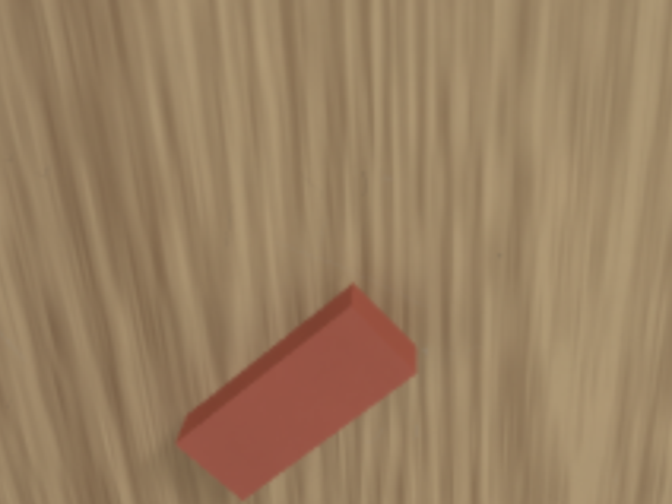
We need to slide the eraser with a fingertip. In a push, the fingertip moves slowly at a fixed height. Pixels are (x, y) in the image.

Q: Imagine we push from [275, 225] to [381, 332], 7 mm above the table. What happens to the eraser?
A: It slides, and turns clockwise by about 25° (seen from above).
